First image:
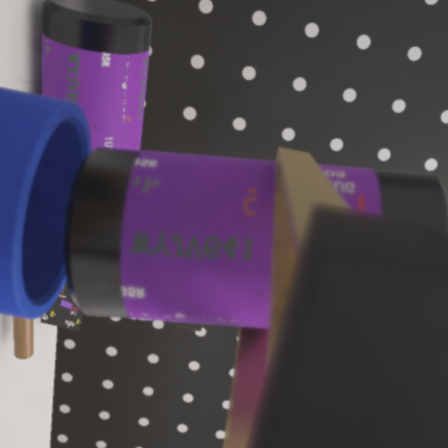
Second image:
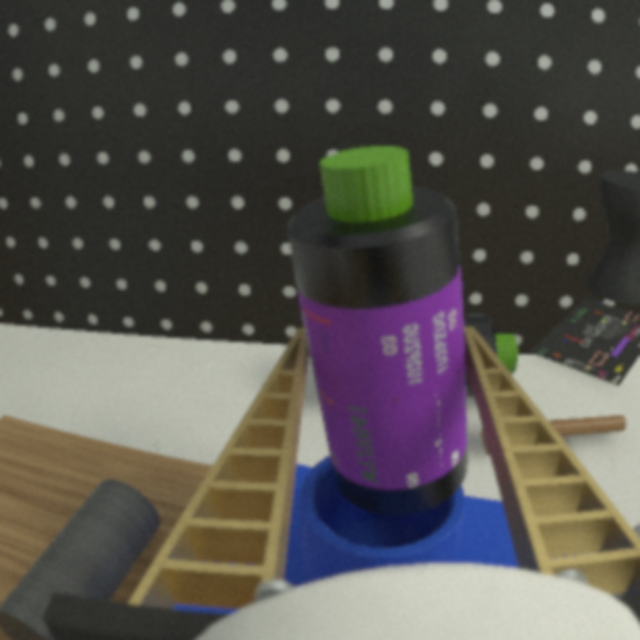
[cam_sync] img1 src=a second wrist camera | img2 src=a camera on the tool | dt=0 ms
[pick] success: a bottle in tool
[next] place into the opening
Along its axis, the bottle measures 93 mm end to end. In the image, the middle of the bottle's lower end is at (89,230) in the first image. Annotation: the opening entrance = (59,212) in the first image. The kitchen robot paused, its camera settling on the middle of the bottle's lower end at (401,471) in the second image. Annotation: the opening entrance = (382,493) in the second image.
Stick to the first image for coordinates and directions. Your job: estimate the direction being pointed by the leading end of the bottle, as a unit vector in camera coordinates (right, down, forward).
[-1.00, -0.07, -0.04]
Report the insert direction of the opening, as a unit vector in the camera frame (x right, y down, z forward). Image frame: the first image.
[-0.98, -0.19, -0.08]
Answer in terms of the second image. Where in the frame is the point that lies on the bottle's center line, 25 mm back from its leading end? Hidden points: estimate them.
(393,404)
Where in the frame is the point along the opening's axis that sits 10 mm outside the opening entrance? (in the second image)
(383,469)
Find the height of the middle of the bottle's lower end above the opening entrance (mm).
5.8
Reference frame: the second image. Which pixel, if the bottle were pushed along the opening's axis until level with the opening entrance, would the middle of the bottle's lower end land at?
(400,485)
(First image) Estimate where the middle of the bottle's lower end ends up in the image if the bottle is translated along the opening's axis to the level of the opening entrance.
(64,226)
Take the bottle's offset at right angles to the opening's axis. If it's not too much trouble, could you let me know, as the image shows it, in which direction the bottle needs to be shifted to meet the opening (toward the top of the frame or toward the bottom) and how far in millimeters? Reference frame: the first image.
Toward the top of the frame, 3.0 mm
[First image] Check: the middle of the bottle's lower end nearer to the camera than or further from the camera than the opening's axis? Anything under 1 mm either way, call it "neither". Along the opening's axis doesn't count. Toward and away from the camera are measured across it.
Further
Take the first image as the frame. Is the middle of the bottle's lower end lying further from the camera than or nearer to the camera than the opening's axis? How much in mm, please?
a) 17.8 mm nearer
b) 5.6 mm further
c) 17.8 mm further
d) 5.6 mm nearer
b
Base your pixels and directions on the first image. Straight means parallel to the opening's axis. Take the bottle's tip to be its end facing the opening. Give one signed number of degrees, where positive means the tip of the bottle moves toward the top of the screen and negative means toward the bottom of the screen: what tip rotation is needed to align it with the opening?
7
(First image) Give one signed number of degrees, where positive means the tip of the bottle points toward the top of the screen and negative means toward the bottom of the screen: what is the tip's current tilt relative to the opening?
-7
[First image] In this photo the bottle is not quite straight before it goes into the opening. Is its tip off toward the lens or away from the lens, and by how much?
Away from the lens, 3°
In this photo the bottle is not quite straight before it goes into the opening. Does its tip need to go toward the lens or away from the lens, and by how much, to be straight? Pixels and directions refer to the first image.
Toward the lens, 3°
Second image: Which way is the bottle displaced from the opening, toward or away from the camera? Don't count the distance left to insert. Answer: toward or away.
away
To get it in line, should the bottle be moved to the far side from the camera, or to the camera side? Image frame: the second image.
To the camera side, 3.8 mm.
